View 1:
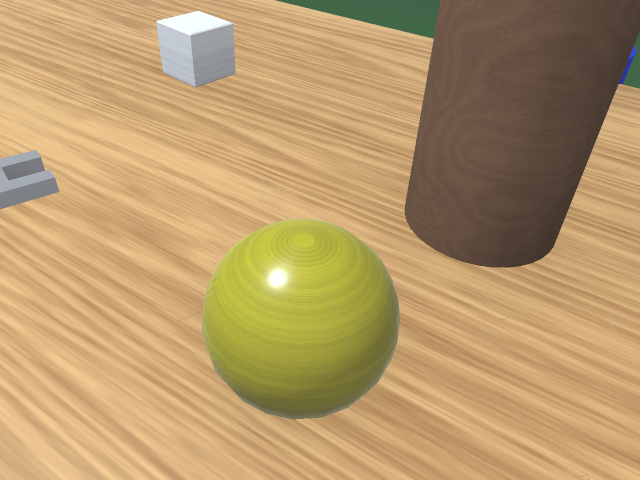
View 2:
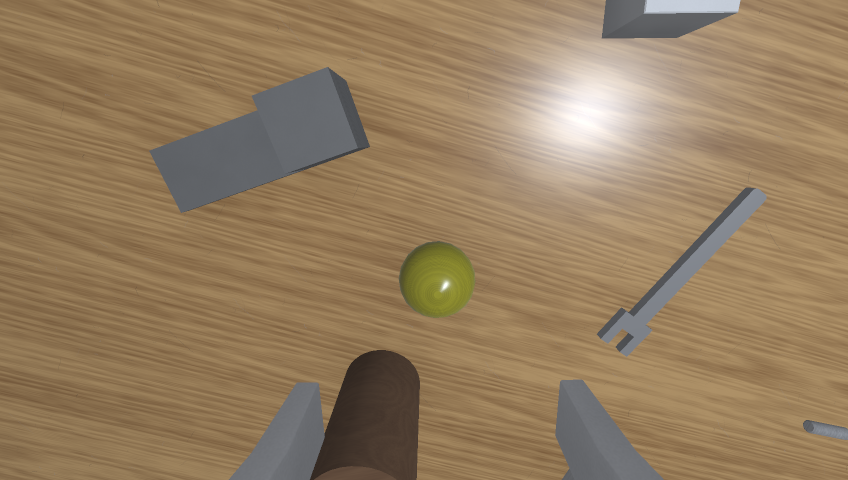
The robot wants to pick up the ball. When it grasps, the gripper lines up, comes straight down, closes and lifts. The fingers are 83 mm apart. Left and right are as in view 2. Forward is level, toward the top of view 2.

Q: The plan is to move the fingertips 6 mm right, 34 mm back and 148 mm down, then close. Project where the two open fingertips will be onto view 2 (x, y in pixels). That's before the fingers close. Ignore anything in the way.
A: (387, 311) and (494, 309)

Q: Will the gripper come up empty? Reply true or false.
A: true

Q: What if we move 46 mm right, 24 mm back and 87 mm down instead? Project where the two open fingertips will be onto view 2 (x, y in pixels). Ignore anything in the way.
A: (441, 341) and (580, 339)

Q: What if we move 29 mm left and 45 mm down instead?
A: (288, 342) and (463, 340)

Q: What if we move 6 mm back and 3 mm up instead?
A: (320, 431) and (558, 429)
